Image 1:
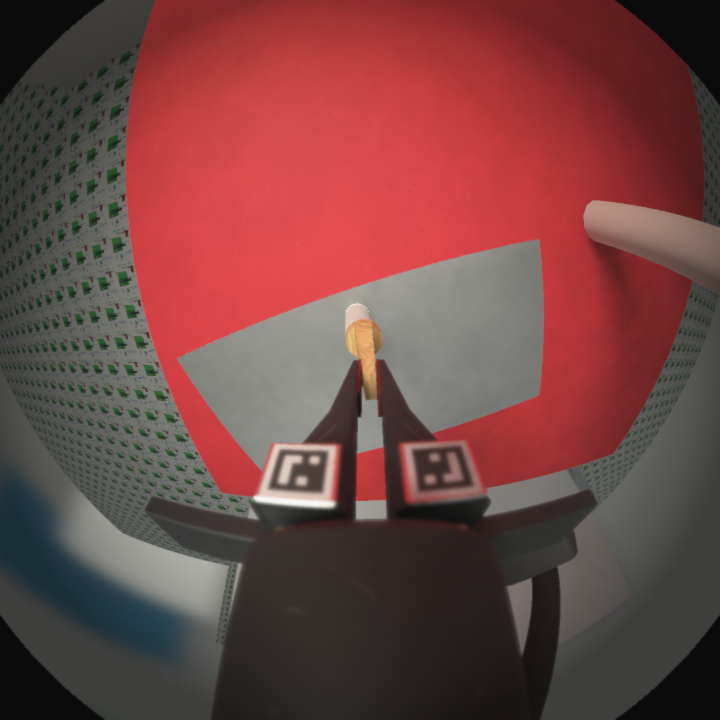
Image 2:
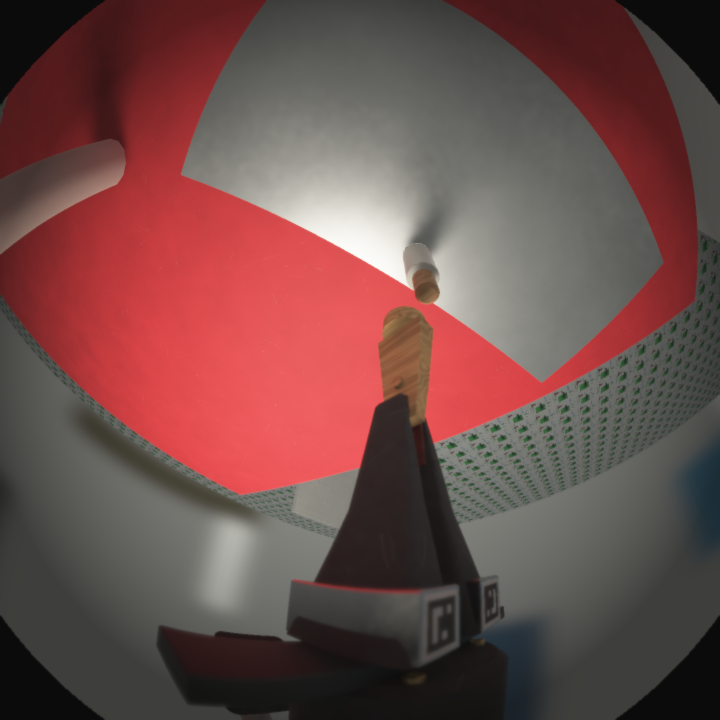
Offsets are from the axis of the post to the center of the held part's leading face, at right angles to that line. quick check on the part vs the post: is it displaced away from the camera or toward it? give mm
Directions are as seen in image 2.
away from the camera, 5.3 mm
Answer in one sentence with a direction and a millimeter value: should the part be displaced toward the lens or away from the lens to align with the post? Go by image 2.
It should be displaced 5.3 mm toward the lens.
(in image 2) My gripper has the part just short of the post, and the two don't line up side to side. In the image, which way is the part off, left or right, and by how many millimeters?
Left, 15.2 mm
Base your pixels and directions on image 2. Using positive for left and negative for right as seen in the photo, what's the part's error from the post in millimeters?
+15.2 mm
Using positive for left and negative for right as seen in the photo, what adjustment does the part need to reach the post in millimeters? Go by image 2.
-15.2 mm
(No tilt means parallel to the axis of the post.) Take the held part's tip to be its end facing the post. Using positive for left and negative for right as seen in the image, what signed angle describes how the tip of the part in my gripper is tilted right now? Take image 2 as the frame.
-3°
